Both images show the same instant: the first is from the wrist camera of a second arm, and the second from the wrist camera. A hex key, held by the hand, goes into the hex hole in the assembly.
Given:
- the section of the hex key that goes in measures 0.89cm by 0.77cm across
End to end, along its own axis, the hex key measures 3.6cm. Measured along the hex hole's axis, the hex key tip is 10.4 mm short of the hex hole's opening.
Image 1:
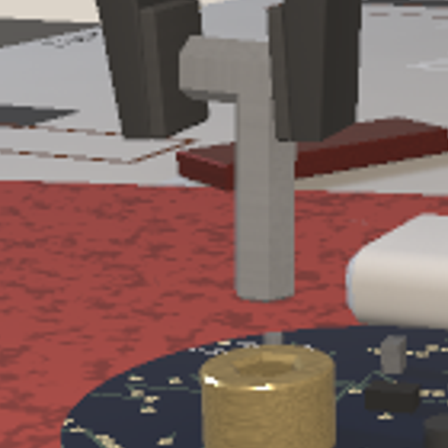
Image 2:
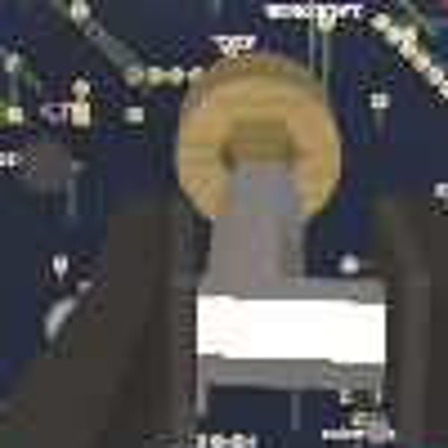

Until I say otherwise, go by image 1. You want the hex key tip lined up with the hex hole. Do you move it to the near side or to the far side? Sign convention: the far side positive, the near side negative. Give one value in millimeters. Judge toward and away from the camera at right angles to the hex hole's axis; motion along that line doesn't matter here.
0
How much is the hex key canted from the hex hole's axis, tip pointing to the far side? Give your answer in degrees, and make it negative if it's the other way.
1
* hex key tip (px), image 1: [264, 294]
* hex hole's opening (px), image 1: [267, 364]
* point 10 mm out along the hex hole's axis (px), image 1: [264, 297]
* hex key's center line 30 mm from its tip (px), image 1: [265, 83]
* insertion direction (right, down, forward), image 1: [0.00, 0.97, 0.25]
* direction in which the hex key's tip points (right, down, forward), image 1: [-0.05, 0.96, 0.26]
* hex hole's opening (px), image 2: [258, 159]
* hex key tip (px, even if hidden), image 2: [260, 193]
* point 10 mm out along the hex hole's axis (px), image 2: [260, 191]
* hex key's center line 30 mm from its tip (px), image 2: [251, 323]
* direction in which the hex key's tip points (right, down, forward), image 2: [0.08, -0.23, 0.97]
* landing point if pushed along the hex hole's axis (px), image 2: [258, 159]
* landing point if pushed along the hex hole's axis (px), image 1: [267, 364]
